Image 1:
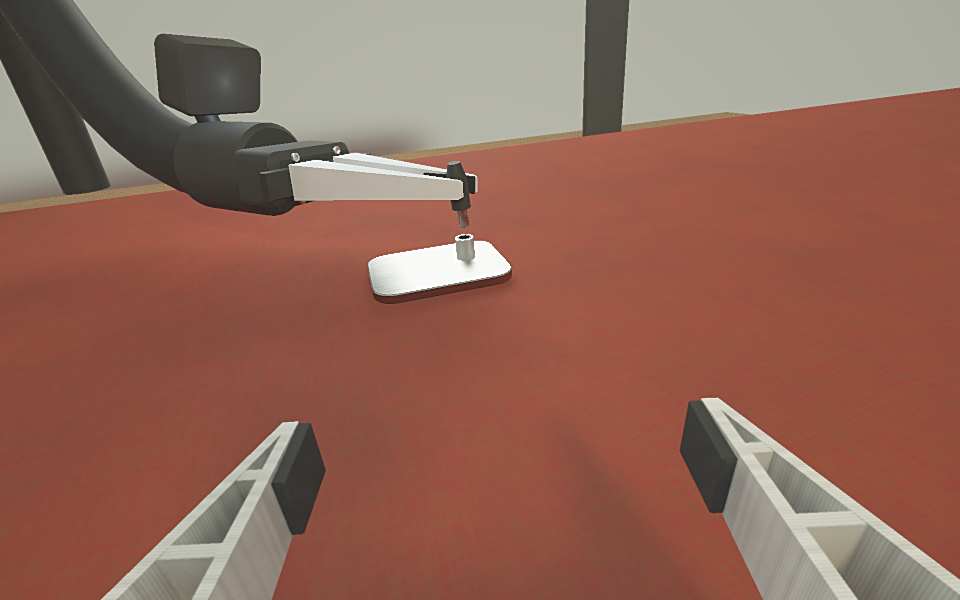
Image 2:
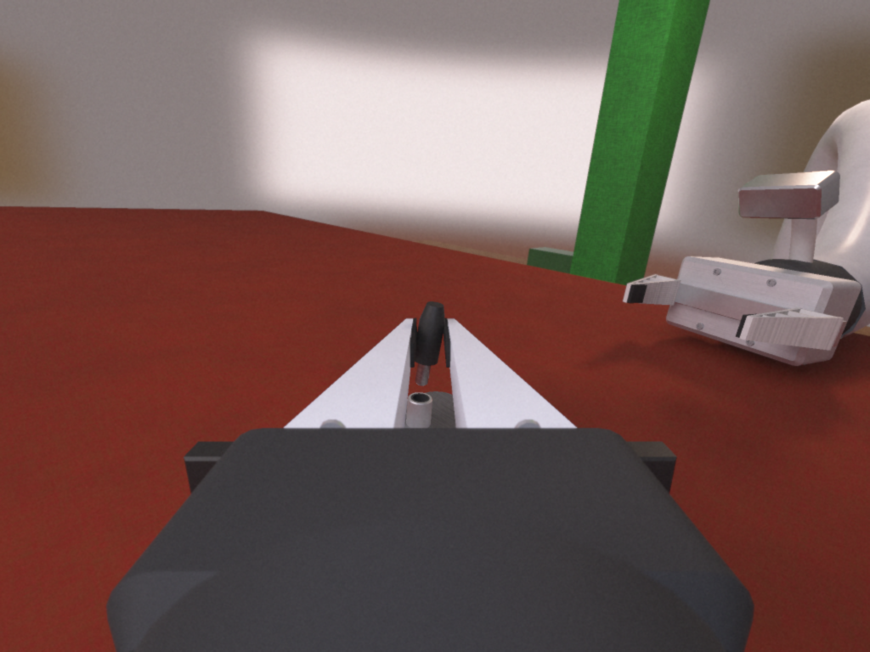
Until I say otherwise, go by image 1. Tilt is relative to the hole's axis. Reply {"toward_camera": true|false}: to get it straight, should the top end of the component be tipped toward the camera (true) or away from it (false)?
{"toward_camera": false}
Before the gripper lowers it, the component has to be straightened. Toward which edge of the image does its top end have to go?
Right
